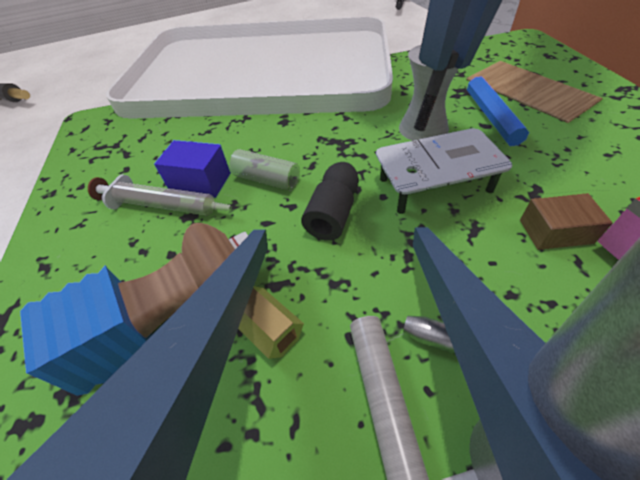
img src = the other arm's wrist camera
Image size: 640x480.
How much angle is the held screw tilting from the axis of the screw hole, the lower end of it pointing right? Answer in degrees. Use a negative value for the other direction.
-10
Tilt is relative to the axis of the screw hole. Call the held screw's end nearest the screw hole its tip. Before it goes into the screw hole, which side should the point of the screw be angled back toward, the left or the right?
It should be angled back toward the right.
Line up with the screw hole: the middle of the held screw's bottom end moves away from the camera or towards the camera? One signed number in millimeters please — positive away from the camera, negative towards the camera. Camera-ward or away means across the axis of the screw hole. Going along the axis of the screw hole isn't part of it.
-0.1
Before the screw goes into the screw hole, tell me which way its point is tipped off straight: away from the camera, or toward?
Toward
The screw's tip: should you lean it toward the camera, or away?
away
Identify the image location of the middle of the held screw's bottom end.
(419, 128)
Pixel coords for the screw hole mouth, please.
(412, 169)
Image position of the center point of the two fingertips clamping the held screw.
(443, 65)
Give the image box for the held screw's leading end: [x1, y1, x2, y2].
[413, 126, 424, 131]
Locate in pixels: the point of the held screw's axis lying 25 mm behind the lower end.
(437, 75)
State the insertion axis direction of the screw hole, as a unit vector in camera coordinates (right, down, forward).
[0.07, 0.63, 0.77]
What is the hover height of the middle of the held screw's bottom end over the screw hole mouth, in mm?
25.4 mm
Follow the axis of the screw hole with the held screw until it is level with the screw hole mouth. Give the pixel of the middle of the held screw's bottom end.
(412, 169)
